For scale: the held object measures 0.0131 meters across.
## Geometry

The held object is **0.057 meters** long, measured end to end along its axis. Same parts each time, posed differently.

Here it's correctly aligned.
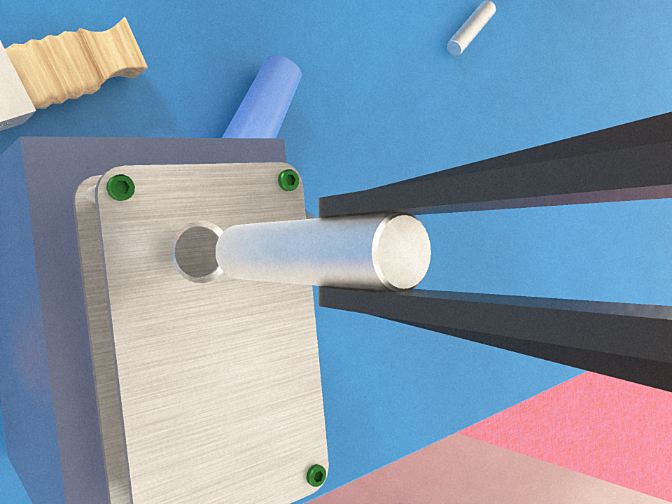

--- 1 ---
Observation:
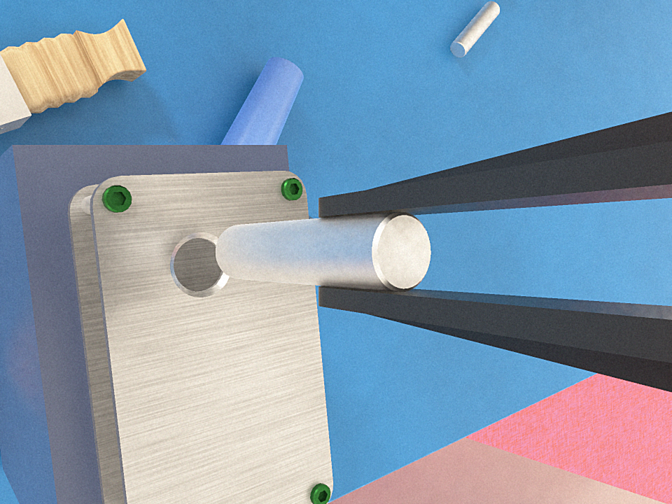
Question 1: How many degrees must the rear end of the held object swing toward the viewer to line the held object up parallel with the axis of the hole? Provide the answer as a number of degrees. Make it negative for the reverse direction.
0
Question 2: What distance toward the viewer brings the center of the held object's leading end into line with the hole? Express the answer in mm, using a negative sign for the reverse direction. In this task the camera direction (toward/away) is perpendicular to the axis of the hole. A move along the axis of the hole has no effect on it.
2.5
